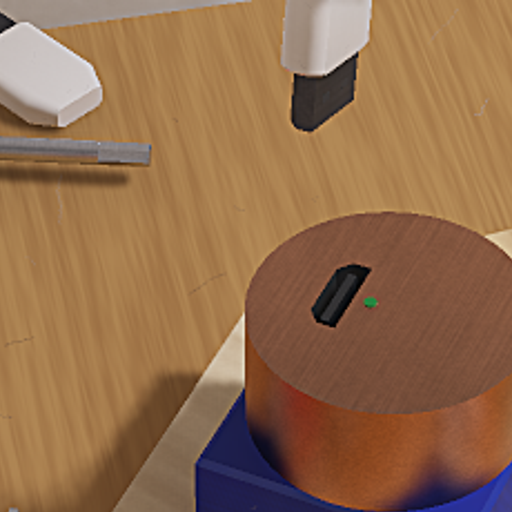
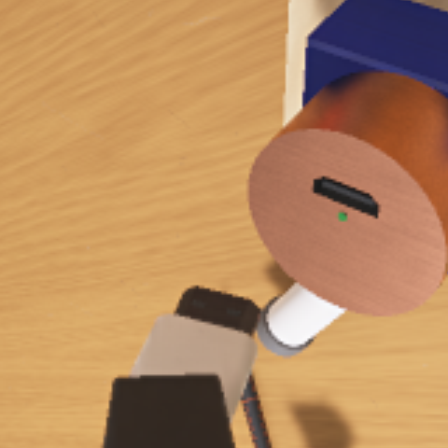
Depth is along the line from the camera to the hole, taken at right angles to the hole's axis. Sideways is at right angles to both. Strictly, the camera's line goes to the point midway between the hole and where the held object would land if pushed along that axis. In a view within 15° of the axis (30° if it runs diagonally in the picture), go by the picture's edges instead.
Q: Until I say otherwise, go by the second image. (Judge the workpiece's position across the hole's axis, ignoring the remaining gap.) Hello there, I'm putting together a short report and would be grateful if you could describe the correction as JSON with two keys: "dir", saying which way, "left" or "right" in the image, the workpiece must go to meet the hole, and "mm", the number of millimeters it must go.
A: {"dir": "right", "mm": 4}
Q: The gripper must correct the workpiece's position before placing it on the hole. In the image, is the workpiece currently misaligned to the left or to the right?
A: To the left
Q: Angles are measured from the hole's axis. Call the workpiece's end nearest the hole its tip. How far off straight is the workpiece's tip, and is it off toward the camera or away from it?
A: 10°, away from the camera
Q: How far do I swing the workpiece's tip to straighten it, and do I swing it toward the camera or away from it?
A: 10°, toward the camera
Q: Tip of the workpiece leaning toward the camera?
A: No
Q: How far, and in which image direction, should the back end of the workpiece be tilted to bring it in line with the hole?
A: 14° to the left
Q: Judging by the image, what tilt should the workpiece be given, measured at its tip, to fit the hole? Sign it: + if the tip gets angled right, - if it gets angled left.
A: 14°
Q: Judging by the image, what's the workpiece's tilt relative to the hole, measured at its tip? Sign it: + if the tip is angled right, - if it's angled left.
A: -14°
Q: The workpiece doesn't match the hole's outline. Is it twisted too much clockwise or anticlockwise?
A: clockwise
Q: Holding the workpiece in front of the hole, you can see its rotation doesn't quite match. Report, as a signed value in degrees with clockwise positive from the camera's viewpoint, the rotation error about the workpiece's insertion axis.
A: +3 degrees
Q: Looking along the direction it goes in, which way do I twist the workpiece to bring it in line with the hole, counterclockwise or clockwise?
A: Twist it 3° counterclockwise.
